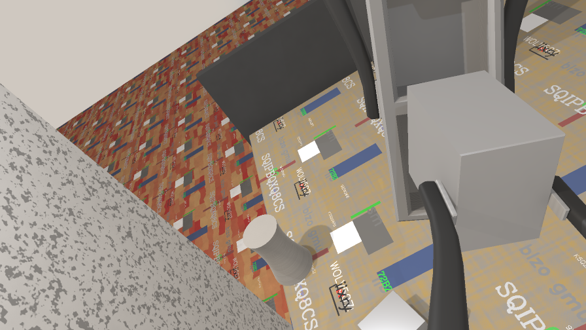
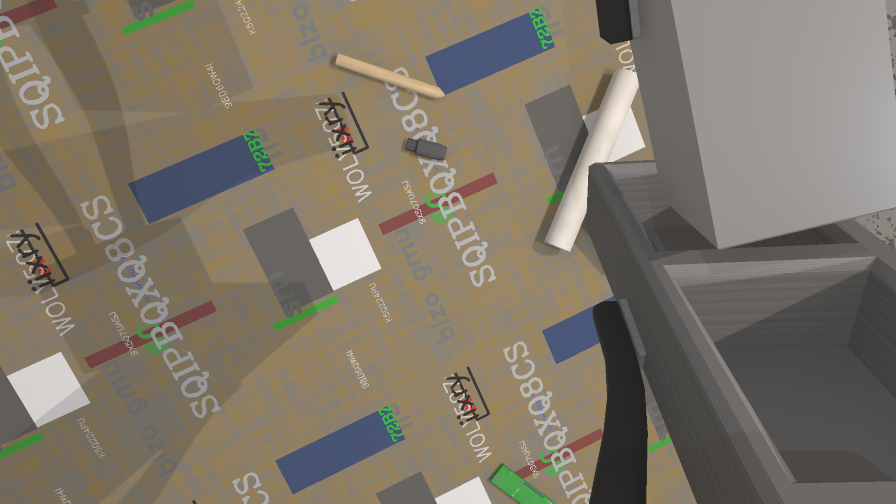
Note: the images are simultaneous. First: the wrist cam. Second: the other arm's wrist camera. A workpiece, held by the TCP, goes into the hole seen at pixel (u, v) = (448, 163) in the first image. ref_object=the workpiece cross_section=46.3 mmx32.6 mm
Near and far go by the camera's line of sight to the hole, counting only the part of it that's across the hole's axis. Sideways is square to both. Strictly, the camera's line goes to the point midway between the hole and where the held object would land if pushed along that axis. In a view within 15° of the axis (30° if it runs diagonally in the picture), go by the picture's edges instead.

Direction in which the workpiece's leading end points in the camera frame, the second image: [0.29, 0.93, 0.24]
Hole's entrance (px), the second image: (709, 197)
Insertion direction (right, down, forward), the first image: [0.21, -0.43, 0.88]
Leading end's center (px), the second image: (761, 203)
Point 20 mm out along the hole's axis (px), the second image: (720, 122)
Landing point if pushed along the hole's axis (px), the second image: (755, 237)
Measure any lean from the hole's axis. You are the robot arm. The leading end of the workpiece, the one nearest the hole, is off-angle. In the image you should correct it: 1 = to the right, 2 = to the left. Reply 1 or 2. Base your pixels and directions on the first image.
1
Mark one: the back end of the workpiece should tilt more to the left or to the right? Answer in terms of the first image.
left
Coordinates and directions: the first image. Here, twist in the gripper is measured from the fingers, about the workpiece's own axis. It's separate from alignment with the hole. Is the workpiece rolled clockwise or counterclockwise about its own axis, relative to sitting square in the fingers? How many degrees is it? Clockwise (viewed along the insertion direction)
Counterclockwise, 6 deg
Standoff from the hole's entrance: 8 mm
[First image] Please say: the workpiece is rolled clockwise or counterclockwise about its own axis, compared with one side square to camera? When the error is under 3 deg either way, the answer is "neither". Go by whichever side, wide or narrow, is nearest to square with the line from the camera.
Clockwise
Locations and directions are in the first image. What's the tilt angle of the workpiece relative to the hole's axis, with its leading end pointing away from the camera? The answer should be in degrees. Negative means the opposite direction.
-15
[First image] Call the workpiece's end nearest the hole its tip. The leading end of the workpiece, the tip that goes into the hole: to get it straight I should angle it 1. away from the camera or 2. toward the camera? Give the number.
1
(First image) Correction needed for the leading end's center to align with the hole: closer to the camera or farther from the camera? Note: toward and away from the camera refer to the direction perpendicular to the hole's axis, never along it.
Farther
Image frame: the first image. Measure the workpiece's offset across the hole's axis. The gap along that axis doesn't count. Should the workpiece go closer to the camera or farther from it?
Farther
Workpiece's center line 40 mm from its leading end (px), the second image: (731, 19)
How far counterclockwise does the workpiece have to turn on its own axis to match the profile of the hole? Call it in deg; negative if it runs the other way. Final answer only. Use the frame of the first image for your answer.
3
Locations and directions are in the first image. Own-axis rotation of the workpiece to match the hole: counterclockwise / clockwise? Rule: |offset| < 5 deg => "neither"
neither
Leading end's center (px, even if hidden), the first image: (443, 124)
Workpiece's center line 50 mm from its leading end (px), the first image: (498, 194)
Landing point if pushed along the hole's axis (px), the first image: (440, 118)
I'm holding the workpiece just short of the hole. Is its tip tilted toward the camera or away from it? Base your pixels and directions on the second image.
Toward the camera.
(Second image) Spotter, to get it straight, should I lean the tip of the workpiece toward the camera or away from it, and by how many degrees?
Away from the camera, 6°
